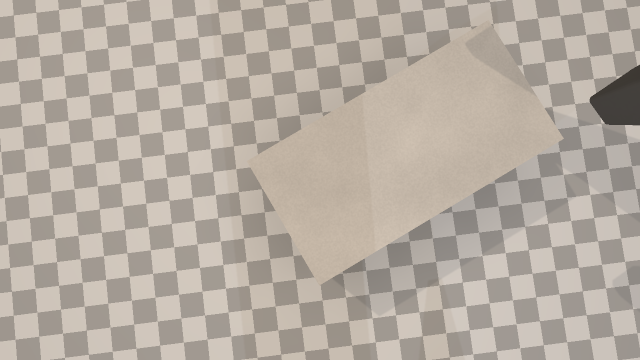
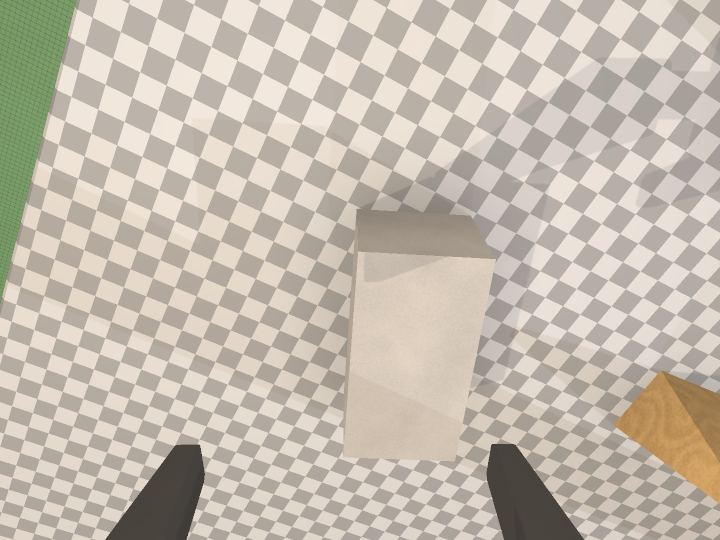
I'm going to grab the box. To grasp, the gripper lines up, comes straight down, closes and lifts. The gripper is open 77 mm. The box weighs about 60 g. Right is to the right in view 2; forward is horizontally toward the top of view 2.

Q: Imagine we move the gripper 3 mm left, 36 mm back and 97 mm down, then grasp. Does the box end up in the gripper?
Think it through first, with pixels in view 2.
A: Open fingertips: (259, 355) and (425, 356)
Their height above the table: 21 mm
Way in: a finger hits the box at (432, 400).
Answer: No.

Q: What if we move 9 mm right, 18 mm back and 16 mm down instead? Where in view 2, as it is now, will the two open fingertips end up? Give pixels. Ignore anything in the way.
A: (251, 463) and (498, 462)

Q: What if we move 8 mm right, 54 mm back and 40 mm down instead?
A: (267, 483) and (469, 482)

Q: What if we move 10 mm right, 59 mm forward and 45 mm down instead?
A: (246, 195) and (506, 198)

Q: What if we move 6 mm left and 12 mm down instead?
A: (190, 427) and (456, 427)

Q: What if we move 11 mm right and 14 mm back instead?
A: (250, 495) and (523, 493)

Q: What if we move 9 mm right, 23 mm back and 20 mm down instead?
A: (254, 465) and (492, 464)
